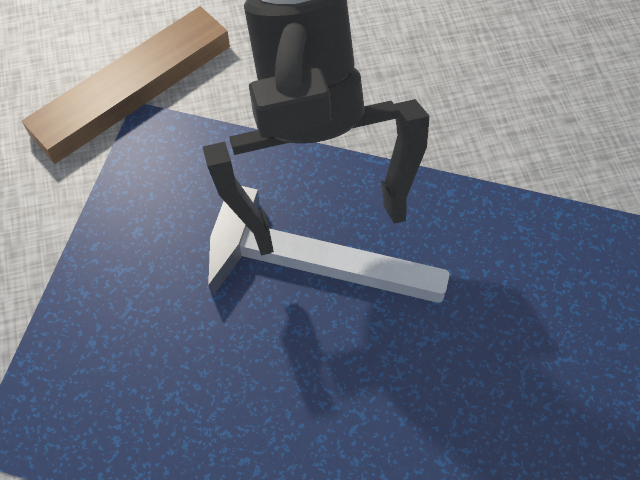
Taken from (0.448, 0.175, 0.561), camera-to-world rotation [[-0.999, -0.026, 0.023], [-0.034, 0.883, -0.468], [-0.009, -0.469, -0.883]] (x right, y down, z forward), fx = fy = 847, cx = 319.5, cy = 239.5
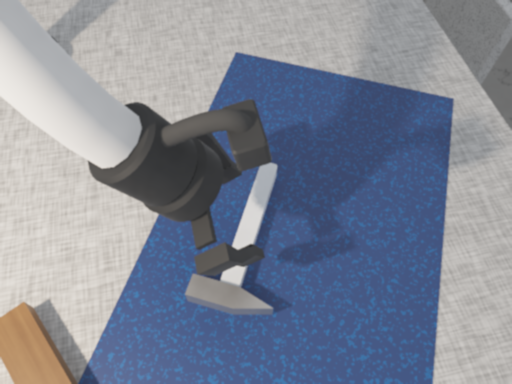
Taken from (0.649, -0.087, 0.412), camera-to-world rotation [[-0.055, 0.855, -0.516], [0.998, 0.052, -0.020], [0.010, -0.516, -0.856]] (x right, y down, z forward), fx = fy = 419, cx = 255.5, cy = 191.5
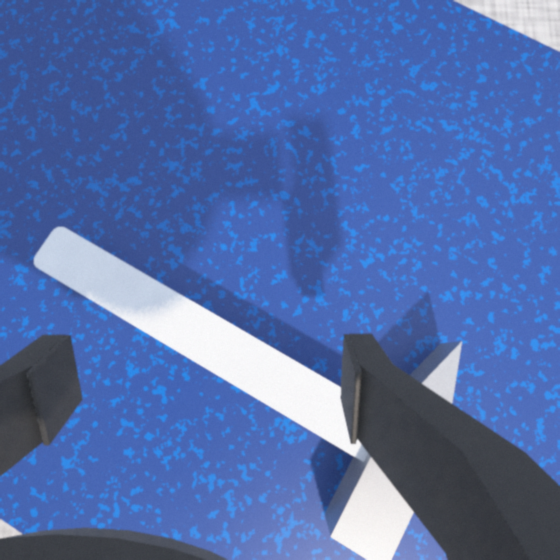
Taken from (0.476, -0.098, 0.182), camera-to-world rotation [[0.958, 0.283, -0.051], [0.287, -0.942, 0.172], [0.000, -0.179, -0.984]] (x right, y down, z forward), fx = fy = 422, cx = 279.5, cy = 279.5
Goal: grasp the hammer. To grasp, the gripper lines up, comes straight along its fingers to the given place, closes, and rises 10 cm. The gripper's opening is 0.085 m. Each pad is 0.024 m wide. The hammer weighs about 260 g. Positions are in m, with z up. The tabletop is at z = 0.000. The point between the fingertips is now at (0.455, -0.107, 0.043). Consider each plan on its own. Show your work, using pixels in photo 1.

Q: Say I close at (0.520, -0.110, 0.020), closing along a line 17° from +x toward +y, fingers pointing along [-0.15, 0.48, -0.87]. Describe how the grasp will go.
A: Open fingertips: (182, 252) and (297, 225)
Their height above the table: 0.020 m
Way in: clear.
The fingers overlap it by 0.009 m from their tips.
They meet a corner or a slope.
That's too steep for friction to hold.
Answer: It slips out of the fingers as they lift.

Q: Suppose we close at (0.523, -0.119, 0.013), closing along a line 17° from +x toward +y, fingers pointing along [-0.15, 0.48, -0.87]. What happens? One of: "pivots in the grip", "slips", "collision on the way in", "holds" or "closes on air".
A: Open fingertips: (181, 246) and (293, 220)
Their height above the table: 0.013 m
Way in: clear.
The fingers overlap it by 0.017 m from their tips.
They meet a corner or a slope.
That's too steep for friction to hold.
Answer: slips

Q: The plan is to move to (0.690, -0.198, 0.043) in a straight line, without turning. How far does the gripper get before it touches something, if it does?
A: Path of the gripper's tip: (330, 229) to (21, 116)
Height above the table: 0.043 m to 0.043 m
Nothing is in the way.
Answer: All the way
